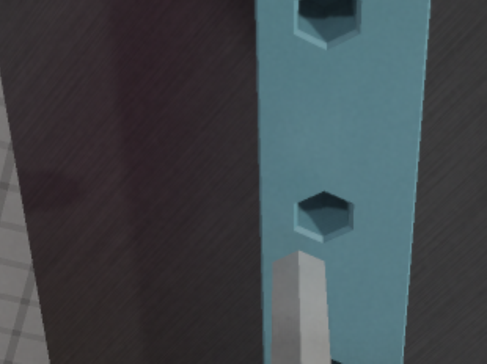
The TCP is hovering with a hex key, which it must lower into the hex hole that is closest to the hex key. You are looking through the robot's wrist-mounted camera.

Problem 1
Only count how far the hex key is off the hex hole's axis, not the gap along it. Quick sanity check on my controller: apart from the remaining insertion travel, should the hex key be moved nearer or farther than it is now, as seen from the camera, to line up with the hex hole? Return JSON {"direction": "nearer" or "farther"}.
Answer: {"direction": "nearer"}
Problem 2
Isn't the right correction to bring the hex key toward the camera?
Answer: Yes
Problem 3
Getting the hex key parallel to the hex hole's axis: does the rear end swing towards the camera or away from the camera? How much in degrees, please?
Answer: Away, 2°
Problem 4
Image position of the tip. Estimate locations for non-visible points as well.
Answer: [298, 270]
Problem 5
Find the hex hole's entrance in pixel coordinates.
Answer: [323, 217]
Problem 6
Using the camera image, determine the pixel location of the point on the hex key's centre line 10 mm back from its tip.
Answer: [299, 329]
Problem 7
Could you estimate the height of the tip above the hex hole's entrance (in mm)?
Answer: 8.6 mm
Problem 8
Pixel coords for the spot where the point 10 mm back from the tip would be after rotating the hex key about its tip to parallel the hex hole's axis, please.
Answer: [298, 331]
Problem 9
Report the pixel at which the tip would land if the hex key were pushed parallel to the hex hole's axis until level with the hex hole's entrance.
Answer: [298, 224]
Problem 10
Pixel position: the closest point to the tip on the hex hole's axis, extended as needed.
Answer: [325, 262]
